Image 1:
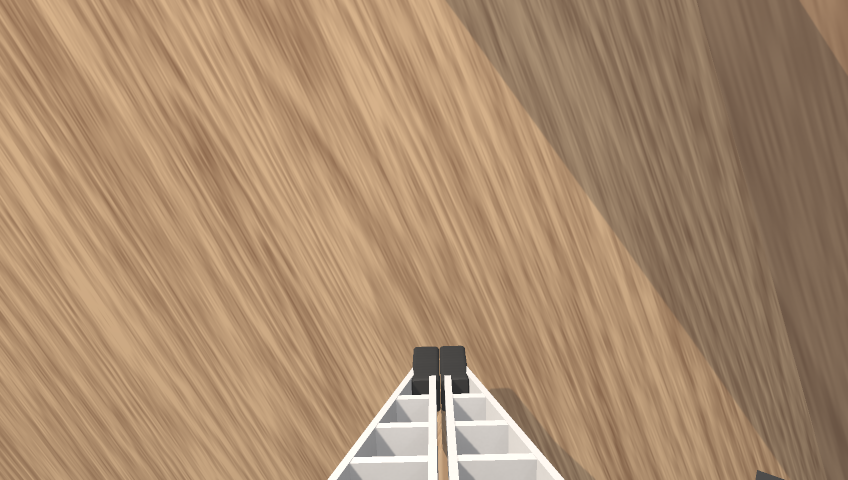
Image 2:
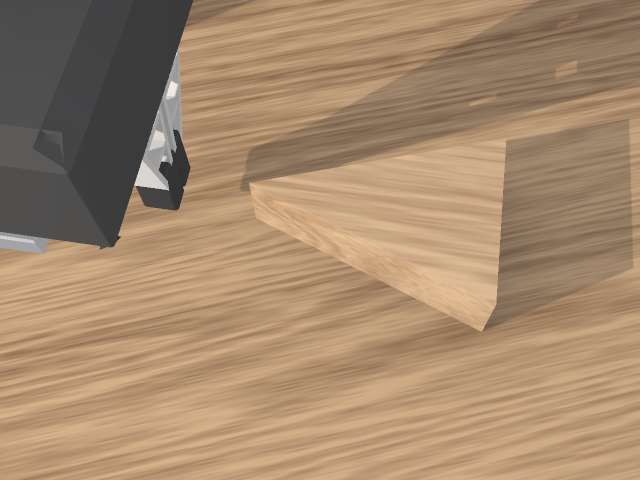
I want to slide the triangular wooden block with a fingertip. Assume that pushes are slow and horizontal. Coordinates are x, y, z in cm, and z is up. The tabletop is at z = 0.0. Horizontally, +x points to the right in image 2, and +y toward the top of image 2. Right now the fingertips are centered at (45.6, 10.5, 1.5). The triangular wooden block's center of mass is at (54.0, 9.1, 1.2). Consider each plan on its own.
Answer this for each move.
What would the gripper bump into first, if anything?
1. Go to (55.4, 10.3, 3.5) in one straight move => The triangular wooden block
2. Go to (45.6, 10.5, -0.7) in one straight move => The table
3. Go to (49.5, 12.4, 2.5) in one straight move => Nothing
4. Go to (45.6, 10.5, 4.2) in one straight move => Nothing
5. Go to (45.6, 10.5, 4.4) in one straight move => Nothing
